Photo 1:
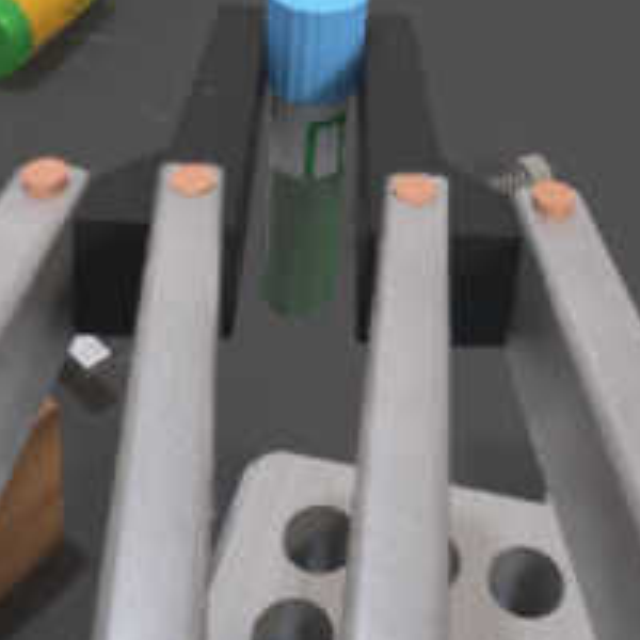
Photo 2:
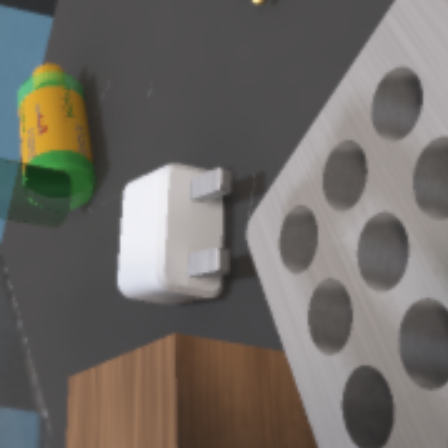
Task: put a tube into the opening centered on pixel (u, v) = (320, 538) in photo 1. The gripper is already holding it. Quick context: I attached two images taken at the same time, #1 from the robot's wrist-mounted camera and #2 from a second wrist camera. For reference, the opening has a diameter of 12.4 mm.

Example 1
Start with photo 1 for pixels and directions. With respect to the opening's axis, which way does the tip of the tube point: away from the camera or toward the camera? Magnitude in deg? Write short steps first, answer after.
Tip at (297, 295)
50 mm back along its center line: (317, 7)
If it were straight, that would be at (317, 7)
The difference has a component of 0.0 px toward the camera
At about 3.53 px/mm, that's 0.0 / 3.53 = 0.0 mm
Its back end leans asin(0.0 / 50) = 0° that way
=> 0 degrees

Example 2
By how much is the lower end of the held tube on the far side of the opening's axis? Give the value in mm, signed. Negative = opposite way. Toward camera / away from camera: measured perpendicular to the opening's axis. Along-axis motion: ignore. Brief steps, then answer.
Photo 1: tip at (297, 295), opening at (320, 538)
Photo 2: tip at (62, 200), opening at (298, 239)
Let g be the gap along the axis, d the offset away from photo 1's camera, and s the offset to the right in photo 1
s ≈ -6.6 mm
In photo 1 it looks 32.2 mm out along the axis: 0.62 g + 0.79 d + 0.02 s = 32.2
In photo 2 it looks 41.2 mm out along the axis: 0.85 g + 0.44 d - 0.28 s = 41.2
Solving: g = 42.3 mm, d = 7.7 mm
=> 7.7

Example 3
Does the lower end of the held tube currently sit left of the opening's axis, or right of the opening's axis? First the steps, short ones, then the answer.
Tip at (297, 295), opening at (320, 538)
Gap along the axis ≈ 42.0 mm
Pushed straight in, it lands at (283, 493)
Its miss has a component of 40.4 px left
Scale that way ≈ 6.13 px/mm
Offset = 40.4 / 6.13 = 6.6 mm
=> Left

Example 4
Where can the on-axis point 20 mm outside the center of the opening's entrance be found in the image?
(328, 447)

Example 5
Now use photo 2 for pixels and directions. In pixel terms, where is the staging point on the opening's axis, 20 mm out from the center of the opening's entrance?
(197, 219)

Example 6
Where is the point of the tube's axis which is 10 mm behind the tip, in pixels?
(11, 190)

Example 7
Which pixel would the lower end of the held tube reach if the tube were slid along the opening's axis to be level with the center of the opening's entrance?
(267, 239)
